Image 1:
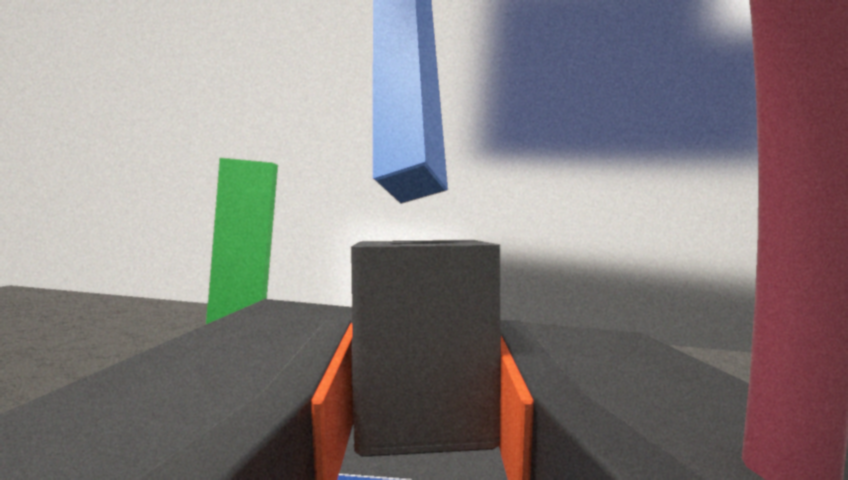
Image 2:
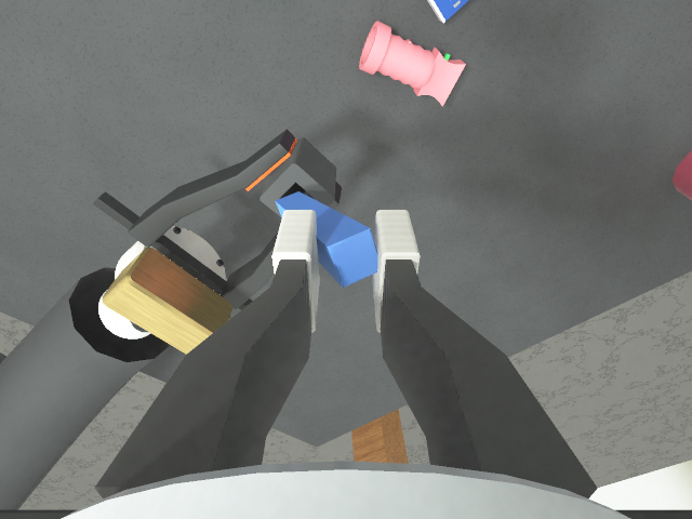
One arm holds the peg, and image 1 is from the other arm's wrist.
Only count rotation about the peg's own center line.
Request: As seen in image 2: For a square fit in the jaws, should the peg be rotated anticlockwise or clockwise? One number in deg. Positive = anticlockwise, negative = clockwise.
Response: -19
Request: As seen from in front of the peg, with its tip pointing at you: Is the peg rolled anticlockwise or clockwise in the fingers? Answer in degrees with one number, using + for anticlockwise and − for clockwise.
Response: -19
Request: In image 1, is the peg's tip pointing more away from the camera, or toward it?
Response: Toward
